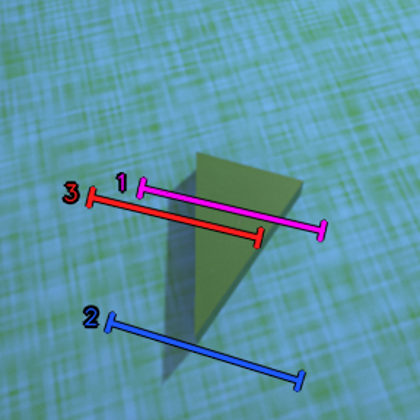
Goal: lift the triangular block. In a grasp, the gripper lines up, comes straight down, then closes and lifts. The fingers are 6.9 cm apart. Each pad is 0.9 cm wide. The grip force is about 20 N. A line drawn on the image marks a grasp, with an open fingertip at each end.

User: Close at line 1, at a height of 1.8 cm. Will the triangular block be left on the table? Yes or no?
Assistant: Yes
